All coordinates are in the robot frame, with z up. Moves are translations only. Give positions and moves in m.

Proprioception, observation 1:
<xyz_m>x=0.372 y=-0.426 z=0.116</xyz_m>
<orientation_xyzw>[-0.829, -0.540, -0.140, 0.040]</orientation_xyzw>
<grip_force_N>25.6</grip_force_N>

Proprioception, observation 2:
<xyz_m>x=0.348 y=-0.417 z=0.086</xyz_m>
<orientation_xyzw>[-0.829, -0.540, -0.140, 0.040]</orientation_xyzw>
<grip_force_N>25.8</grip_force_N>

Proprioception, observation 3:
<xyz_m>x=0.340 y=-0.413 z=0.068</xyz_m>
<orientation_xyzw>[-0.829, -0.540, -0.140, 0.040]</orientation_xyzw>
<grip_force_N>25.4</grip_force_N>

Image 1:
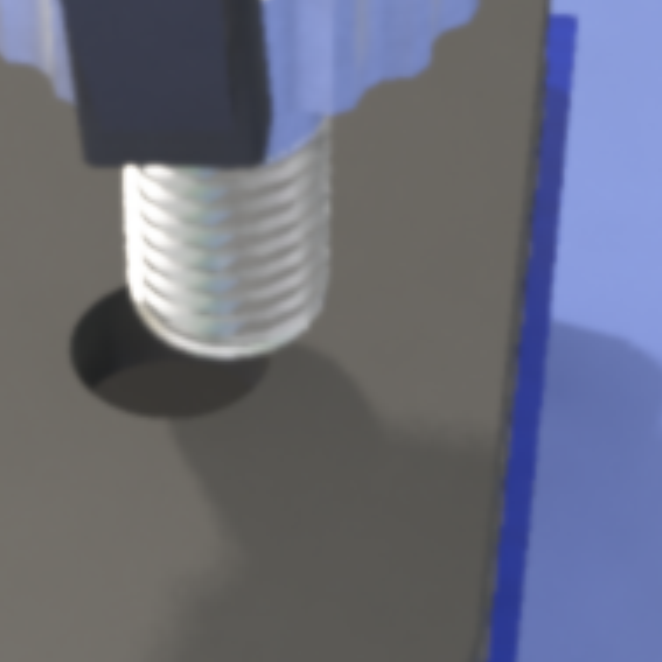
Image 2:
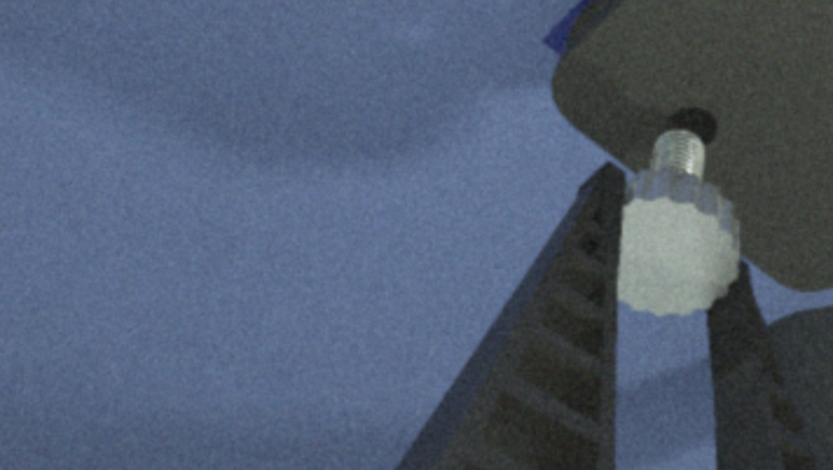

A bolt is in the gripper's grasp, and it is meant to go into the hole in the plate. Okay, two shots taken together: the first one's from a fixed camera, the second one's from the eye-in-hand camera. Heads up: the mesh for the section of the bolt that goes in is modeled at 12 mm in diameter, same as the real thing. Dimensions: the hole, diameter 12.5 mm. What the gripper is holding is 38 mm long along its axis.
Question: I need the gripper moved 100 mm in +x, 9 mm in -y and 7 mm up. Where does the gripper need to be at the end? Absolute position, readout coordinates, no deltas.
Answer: x=0.440 y=-0.422 z=0.075
